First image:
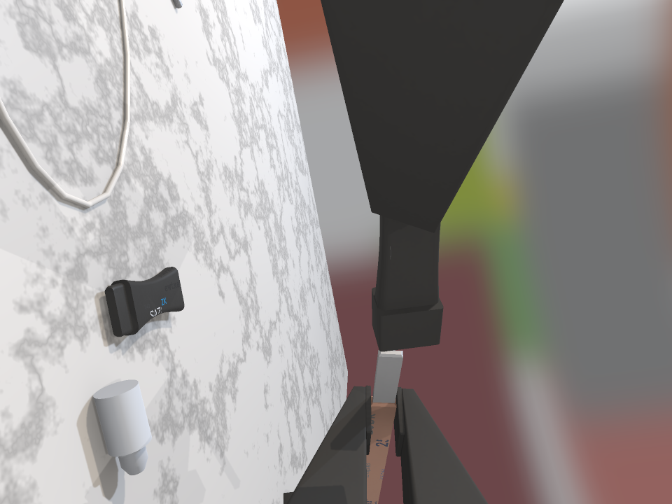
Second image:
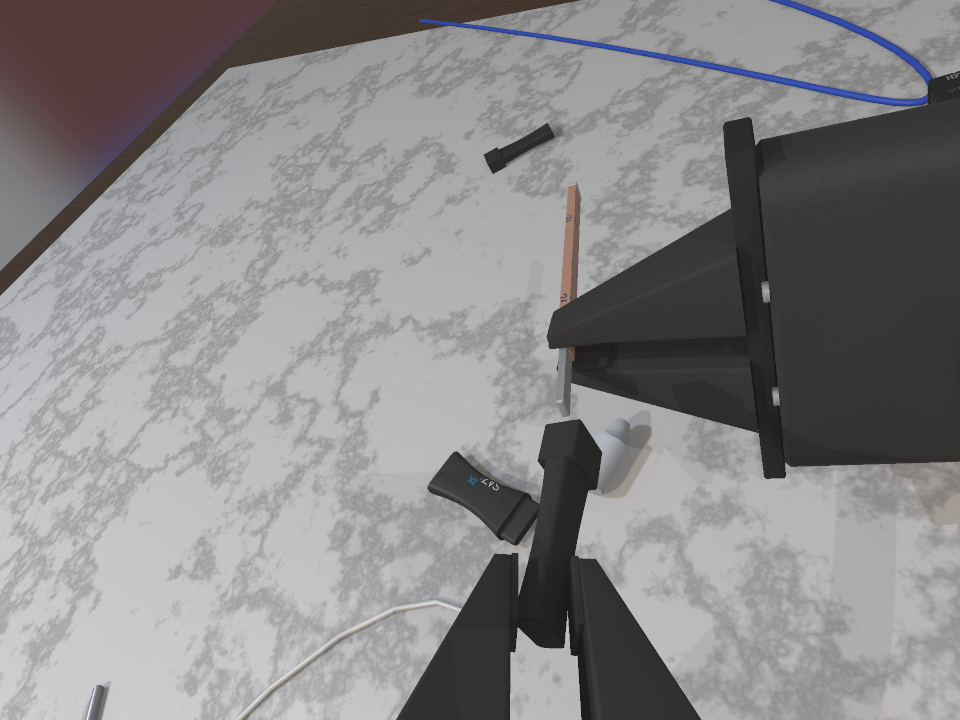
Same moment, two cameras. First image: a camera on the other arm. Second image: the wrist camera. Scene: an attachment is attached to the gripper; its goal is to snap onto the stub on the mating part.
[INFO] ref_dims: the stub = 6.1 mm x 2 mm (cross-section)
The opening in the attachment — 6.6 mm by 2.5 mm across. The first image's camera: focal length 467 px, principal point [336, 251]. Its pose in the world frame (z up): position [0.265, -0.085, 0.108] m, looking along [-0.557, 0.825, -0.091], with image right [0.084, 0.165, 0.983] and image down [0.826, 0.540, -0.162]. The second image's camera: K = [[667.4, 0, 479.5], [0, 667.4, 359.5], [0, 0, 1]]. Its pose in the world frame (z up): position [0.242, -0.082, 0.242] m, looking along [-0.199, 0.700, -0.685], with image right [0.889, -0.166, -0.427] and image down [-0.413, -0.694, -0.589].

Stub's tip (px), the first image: [390, 352]
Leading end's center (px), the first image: [404, 334]
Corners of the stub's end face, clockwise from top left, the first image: [380, 350], [401, 351], [401, 354], [380, 353]
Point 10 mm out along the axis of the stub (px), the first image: [394, 327]
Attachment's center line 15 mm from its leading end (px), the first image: [407, 281]
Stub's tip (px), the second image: [562, 409]
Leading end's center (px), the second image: [574, 438]
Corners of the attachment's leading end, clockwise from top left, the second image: [544, 423], [580, 417], [603, 452], [568, 457]
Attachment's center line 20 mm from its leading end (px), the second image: [561, 509]
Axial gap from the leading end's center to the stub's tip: 12.5 mm
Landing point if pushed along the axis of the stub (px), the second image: [575, 402]
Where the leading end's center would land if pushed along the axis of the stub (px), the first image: [399, 365]
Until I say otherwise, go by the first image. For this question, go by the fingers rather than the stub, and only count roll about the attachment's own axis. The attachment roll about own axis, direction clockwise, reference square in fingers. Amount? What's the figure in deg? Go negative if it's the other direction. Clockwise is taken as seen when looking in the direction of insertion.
-31
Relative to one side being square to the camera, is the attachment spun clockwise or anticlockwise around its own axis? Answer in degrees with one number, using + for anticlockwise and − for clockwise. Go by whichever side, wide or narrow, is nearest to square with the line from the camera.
+16
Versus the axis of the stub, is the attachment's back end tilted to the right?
No
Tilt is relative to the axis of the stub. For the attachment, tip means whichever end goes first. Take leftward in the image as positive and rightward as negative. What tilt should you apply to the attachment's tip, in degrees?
5°
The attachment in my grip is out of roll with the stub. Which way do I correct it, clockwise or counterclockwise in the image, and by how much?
Clockwise, by 9°.
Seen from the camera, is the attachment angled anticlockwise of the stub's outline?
Yes
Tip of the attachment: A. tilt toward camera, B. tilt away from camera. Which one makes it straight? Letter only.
B
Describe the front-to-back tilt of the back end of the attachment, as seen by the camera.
Leaning away from the camera
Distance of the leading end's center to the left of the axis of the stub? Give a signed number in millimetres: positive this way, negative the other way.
-2.5
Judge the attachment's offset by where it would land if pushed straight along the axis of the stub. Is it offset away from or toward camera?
Toward
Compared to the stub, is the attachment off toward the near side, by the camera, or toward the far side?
Toward the near side, 3.4 mm.
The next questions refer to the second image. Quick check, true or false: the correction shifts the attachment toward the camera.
False
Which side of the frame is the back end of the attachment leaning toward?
Left
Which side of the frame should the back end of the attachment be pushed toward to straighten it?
Right
